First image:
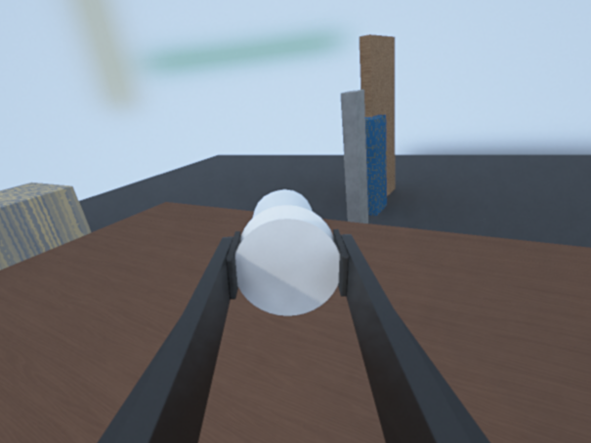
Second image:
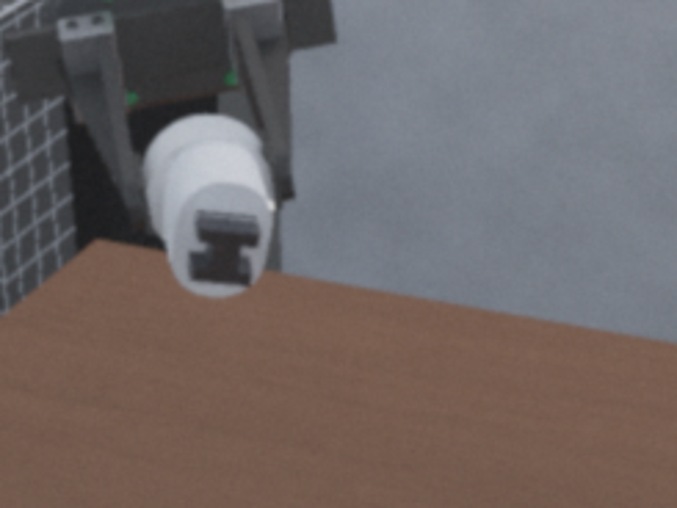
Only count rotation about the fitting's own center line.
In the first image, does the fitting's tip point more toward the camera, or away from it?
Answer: Away
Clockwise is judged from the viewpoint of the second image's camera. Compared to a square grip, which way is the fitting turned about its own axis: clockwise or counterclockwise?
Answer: Clockwise
